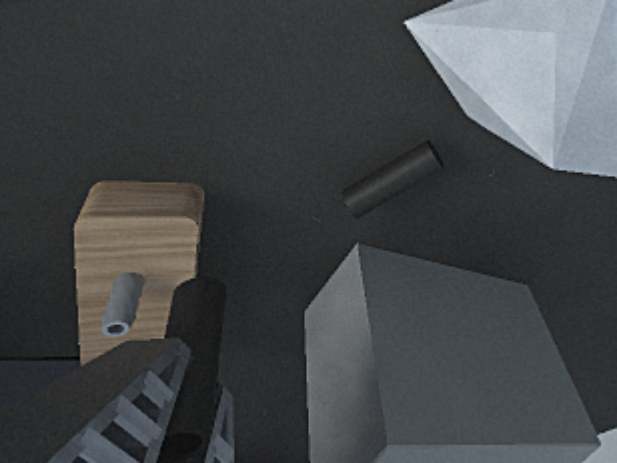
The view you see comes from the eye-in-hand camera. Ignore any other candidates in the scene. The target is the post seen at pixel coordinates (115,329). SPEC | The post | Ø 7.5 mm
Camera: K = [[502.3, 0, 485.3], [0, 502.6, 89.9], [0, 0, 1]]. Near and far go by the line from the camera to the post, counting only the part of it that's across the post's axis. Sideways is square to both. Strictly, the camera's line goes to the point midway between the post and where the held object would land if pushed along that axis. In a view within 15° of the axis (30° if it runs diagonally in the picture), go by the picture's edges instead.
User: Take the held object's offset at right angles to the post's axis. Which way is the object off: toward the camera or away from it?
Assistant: Toward the camera, 31.8 mm.
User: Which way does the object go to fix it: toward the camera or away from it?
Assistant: Away from the camera, 31.8 mm.
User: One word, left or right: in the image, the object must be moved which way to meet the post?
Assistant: left
